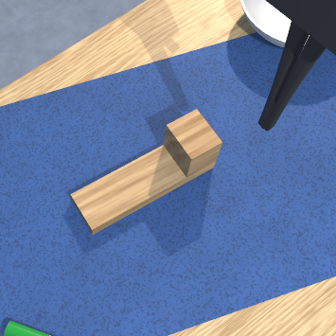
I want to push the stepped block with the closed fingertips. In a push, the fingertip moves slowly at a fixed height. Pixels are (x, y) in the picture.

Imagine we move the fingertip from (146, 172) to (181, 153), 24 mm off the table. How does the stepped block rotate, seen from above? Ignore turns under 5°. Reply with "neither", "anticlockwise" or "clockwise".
neither
